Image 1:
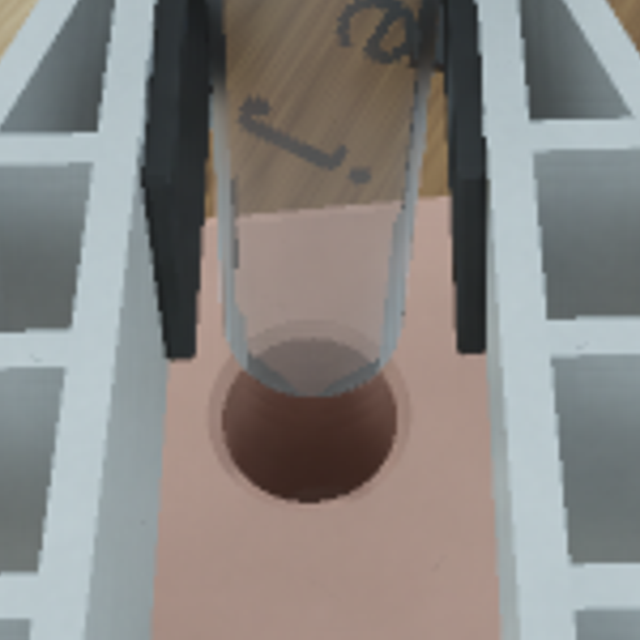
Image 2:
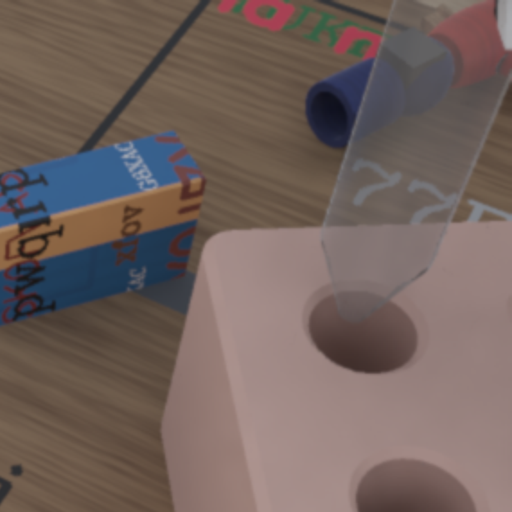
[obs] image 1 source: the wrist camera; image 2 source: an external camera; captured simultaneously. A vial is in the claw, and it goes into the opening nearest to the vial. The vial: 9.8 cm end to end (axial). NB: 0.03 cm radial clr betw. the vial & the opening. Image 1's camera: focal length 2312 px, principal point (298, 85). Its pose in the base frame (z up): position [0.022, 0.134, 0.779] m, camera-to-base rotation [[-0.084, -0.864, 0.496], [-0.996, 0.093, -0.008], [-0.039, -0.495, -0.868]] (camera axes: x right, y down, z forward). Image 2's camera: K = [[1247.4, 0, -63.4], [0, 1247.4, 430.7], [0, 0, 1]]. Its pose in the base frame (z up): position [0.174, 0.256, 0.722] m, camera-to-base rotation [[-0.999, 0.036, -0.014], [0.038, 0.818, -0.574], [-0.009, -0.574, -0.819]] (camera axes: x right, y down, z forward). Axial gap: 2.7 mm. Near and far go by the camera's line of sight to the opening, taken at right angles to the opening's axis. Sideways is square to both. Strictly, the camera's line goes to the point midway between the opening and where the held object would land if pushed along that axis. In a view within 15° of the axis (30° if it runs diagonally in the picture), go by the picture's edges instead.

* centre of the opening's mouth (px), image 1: (309, 413)
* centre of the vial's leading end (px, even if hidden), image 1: (310, 376)
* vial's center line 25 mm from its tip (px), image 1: (314, 262)
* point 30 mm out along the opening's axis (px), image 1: (296, 280)
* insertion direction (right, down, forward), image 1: [0.04, 0.49, 0.87]
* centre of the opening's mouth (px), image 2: (365, 325)
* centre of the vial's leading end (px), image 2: (352, 312)
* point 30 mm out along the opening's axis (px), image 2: (425, 183)
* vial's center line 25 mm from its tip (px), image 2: (397, 188)
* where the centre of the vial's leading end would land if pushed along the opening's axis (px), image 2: (347, 324)
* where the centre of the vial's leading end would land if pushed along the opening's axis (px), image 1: (311, 387)
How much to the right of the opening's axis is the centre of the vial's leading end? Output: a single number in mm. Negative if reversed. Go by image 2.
-3
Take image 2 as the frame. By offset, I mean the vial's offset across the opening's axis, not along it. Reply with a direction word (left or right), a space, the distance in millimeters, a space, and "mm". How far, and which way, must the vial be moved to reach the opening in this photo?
right 3 mm
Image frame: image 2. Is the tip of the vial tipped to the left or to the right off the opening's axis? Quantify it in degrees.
right, 1.3°
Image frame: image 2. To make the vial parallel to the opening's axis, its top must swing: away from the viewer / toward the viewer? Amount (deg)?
toward, 2.4°
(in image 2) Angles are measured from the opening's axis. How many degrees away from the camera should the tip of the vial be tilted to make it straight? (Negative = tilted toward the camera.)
2.4°
